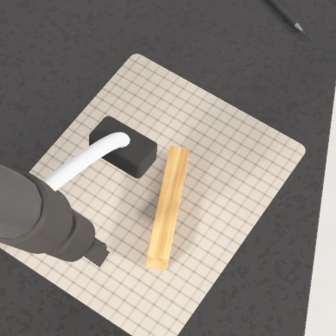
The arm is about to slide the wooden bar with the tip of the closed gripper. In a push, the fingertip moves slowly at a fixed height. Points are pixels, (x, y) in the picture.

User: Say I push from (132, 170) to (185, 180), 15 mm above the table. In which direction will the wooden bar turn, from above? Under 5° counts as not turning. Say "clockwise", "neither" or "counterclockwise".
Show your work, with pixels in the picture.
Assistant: In the picture, it goes mostly right.
The center of mass is at (168, 206).
The push's line passes above the center of mass.
Pushing right, above the center of mass, turns it clockwise.
Answer: clockwise
